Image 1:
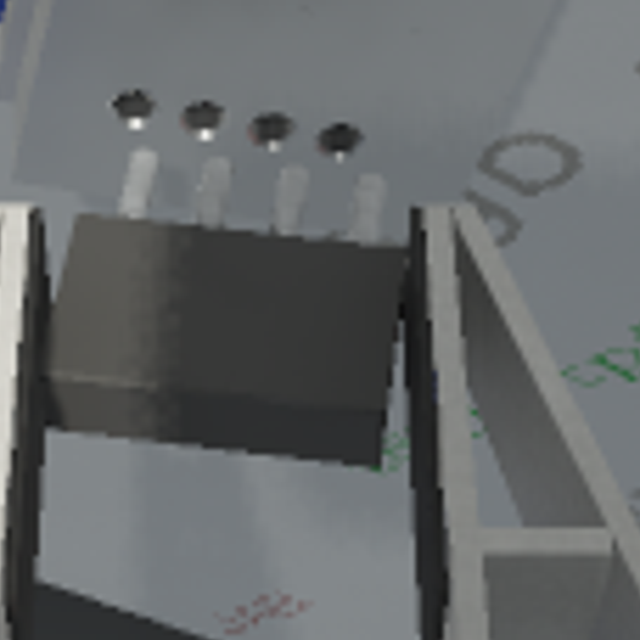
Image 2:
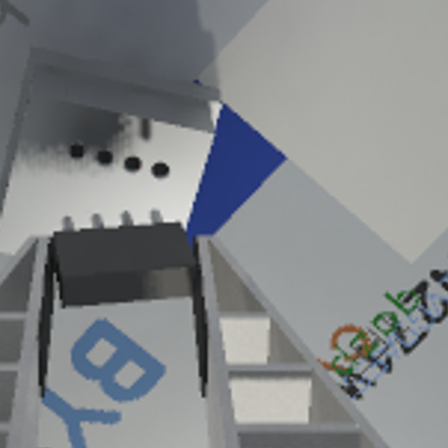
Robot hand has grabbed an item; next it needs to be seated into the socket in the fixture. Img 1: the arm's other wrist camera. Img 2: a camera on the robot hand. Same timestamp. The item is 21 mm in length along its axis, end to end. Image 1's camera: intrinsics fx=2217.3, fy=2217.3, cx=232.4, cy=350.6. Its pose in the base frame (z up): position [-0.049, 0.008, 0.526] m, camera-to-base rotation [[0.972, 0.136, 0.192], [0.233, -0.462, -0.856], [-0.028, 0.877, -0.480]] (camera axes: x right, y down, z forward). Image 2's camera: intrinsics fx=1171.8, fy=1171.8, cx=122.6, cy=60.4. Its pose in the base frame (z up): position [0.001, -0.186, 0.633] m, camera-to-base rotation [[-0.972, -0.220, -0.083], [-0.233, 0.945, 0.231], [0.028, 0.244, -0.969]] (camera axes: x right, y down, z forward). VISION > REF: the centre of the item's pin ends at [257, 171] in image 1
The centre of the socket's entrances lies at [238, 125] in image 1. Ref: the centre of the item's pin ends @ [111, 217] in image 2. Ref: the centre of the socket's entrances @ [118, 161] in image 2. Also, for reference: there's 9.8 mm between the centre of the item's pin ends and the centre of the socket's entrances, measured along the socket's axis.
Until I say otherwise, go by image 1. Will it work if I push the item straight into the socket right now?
No. Swing the item's tail end 9.2° to the right, pivoting on its leading end. Turn it 13.6° clockwise, as seen from its tail end. Move the item 1.3 mm to the left and 5.5 mm away from the viewer. Then push it straight in.
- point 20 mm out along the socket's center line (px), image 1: [242, 341]
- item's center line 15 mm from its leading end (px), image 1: [224, 345]
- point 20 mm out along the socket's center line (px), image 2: [116, 221]
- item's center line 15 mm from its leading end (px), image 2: [123, 265]
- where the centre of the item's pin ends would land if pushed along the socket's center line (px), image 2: [112, 188]
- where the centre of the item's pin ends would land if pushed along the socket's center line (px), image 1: [254, 69]
